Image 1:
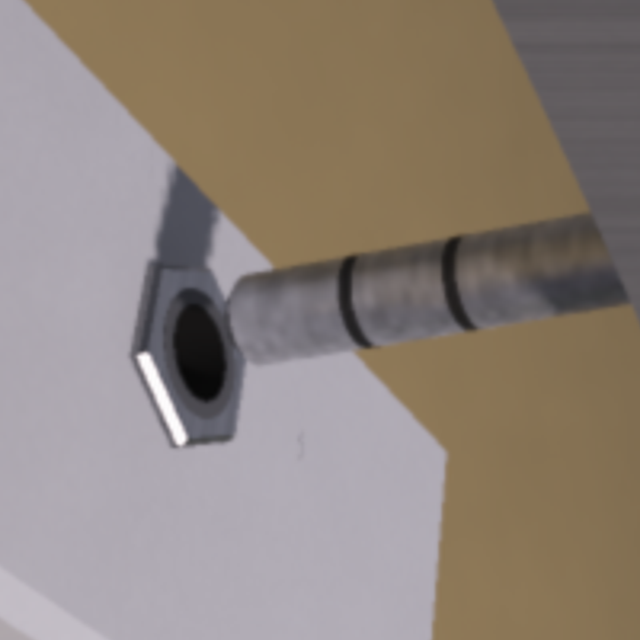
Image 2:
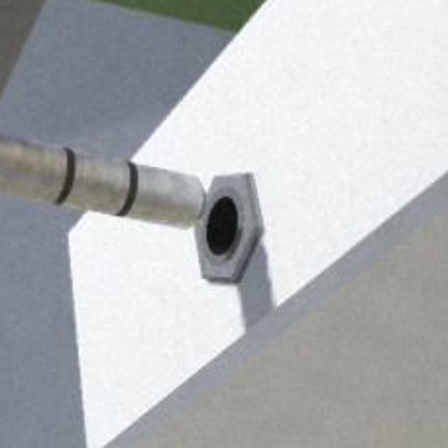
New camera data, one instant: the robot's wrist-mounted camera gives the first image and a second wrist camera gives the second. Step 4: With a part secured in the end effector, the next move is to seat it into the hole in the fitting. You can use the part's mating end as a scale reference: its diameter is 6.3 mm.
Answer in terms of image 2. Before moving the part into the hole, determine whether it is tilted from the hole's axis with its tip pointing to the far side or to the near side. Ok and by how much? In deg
0°

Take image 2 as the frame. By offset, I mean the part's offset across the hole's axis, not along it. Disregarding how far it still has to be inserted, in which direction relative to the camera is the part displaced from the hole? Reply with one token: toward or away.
toward

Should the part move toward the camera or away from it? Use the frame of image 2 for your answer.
away

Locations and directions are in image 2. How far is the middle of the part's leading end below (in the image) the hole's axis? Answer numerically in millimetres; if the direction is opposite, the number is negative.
-1.9

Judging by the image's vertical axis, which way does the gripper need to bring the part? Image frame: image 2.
Down

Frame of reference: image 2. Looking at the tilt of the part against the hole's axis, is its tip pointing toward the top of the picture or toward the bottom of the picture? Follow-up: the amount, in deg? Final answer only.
down, 1°

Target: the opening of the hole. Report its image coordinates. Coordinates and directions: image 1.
(199, 353)

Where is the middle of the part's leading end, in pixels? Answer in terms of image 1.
(241, 322)

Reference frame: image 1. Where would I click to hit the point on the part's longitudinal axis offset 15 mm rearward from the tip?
(441, 287)

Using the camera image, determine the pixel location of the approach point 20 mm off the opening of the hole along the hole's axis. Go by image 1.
(460, 304)

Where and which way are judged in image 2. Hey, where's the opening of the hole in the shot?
(222, 226)

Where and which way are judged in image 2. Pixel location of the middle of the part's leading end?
(196, 204)

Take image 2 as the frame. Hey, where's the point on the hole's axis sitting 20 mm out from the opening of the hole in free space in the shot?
(65, 197)

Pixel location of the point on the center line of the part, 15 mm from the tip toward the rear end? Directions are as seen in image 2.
(75, 179)

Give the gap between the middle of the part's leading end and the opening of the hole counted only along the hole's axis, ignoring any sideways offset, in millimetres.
5.0 mm

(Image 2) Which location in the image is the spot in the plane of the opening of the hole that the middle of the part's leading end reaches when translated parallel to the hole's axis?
(235, 211)

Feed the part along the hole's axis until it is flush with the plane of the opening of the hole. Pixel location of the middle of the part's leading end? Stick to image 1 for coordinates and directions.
(176, 334)

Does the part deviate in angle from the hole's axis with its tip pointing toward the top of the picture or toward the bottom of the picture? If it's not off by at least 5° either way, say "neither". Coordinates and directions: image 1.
neither
